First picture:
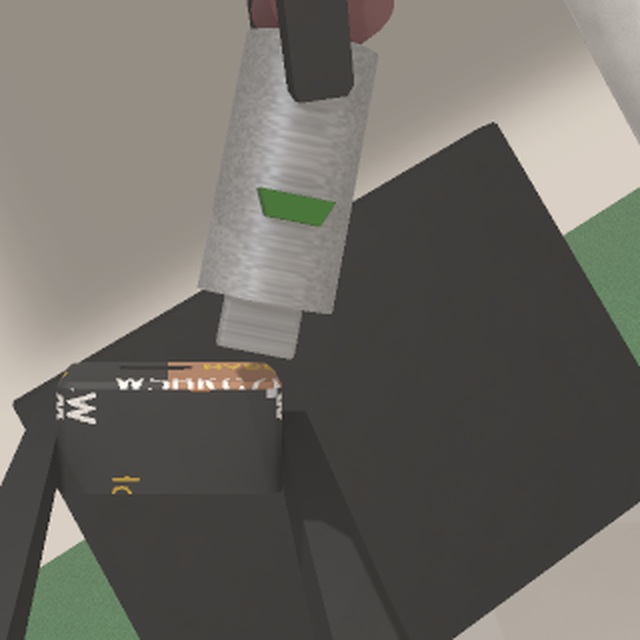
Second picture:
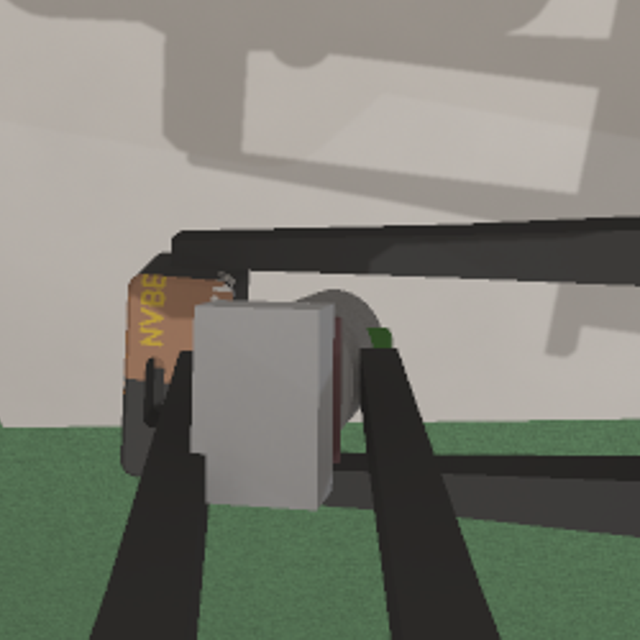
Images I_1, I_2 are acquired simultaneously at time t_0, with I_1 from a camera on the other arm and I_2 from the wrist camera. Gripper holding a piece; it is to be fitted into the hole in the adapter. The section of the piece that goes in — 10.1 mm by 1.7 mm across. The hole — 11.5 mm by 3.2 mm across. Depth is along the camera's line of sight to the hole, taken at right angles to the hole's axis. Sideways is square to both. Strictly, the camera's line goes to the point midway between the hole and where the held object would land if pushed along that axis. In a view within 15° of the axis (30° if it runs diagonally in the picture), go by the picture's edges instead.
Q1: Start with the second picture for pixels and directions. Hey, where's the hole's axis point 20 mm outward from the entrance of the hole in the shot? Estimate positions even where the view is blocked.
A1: [119, 439]
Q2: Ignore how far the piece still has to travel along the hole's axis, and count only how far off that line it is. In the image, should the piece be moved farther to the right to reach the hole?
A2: No
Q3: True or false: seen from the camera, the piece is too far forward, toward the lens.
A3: True
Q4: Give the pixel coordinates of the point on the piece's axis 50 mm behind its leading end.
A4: [274, 392]
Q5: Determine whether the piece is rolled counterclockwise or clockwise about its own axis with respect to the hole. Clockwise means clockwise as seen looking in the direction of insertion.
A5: Counterclockwise
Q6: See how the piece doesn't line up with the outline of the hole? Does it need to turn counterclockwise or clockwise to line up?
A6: clockwise
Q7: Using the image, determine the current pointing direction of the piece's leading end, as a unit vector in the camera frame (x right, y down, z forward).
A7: [0.20, 0.14, 0.97]
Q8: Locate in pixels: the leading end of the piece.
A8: [341, 346]
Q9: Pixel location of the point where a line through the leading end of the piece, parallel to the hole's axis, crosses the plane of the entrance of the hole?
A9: [346, 331]
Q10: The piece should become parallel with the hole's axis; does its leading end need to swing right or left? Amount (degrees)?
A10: Left, 8°
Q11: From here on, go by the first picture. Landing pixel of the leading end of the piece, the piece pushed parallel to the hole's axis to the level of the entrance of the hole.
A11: [254, 412]
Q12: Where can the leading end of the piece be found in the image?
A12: [254, 351]
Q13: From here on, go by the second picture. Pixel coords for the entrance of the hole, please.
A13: [153, 392]
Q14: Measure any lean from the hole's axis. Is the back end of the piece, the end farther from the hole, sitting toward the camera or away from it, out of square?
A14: Toward the camera
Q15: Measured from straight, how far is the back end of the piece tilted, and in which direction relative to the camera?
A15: 9°, toward the camera
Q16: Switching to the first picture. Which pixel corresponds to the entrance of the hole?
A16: [156, 367]
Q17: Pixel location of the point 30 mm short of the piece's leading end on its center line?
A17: [298, 120]
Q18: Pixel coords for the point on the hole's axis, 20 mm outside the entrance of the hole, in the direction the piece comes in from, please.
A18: [156, 239]
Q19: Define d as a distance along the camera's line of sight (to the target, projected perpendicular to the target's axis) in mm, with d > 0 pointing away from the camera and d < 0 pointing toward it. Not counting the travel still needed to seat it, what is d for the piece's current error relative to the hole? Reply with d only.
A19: -30
